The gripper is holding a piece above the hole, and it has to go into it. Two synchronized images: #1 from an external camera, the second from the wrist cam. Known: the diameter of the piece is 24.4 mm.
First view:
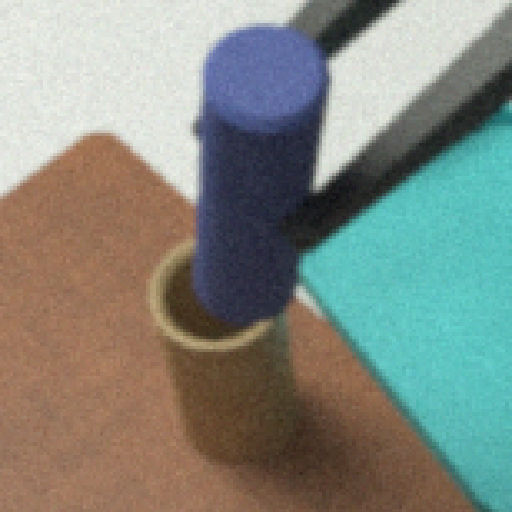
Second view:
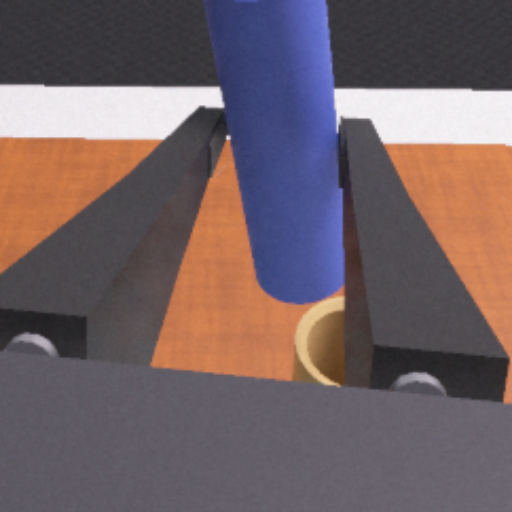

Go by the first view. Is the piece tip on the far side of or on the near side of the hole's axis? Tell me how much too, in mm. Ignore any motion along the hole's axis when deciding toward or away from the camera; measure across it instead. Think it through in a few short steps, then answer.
The first view: tip at (246, 281), hole at (216, 290)
The second view: tip at (303, 272), hole at (356, 342)
Let g be the gap along the axis, d the offset away from the first view's camera, and s the offset to the right in the first view
s ≈ 7.3 mm
In the first view it looks 0.8 mm out along the axis: 0.53 g + 0.85 d - 0.01 s = 0.8
In the second view it looks 14.8 mm out along the axis: 0.65 g - 0.27 d - 0.71 s = 14.8
Solving: g = 24.8 mm, d = -14.4 mm
Answer: 14.4 mm to the near side
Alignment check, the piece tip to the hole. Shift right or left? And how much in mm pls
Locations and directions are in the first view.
7.3 mm left
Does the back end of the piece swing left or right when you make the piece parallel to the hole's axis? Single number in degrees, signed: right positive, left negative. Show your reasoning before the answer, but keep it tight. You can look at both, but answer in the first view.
Tip at (246, 281)
50 mm back along its center line: (256, 174)
If it were straight, that would be at (226, 155)
The difference has a component of 26.7 px right
At about 4.85 px/mm, that's 26.7 / 4.85 = 5.5 mm
Its back end leans asin(5.5 / 50) = 6° that way, so its tip points left
Answer: -6
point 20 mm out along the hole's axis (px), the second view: (364, 291)
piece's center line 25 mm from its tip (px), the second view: (293, 201)
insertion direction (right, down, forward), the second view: [-0.02, 0.83, 0.56]
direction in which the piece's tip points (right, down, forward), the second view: [0.14, 0.80, 0.58]
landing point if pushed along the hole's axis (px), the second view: (297, 336)
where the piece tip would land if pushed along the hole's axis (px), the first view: (254, 334)
